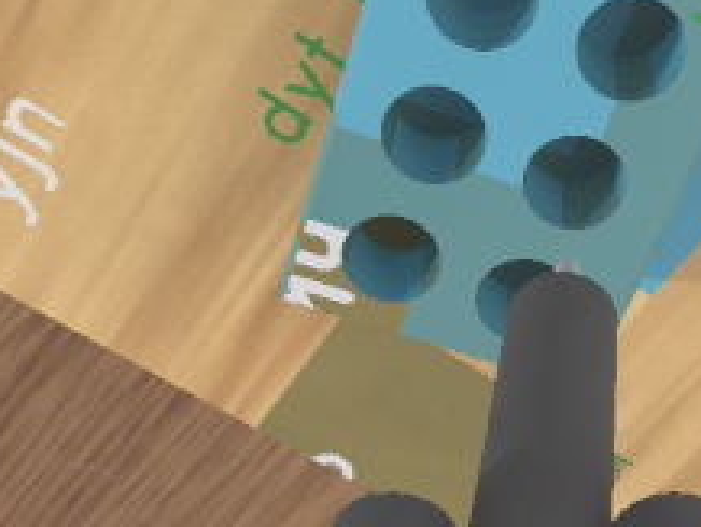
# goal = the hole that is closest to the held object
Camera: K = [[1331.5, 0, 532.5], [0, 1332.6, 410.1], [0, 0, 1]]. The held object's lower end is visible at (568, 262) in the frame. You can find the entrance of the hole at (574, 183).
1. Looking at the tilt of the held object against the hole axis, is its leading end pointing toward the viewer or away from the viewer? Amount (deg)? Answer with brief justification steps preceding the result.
If it were straight, the held object would be seen about 30° from end-on
It's seen about 25° from end-on
Its back end leans 30 - 25 = 5° toward the viewer, so its leading end points away from the viewer
Final answer: Away, 5 degrees

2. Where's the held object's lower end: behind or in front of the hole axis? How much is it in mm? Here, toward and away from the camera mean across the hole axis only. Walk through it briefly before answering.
Leading end at (568, 262), hole at (574, 183)
Gap along the axis ≈ 22.0 mm
Pushed straight in, it lands at (566, 187)
Its miss has a component of 3.8 px away from the viewer
Scale that way ≈ 6.05 px/mm
Offset = 3.8 / 6.05 = 0.6 mm
Final answer: Behind, 0.6 mm

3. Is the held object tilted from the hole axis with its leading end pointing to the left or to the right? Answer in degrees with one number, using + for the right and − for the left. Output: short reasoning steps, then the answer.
Leading end at (568, 262)
50 mm back along its center line: (547, 467)
If it were straight, that would be at (576, 500)
The difference has a component of 28.2 px to the left
At about 9.49 px/mm, that's 28.2 / 9.49 = 3.0 mm
Its back end leans asin(3.0 / 50) = 3° that way, so its leading end points to the right
Final answer: 3

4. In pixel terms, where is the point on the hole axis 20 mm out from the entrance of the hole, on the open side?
(577, 250)

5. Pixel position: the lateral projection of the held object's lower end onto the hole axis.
(578, 257)

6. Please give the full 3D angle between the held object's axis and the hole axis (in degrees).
6 degrees
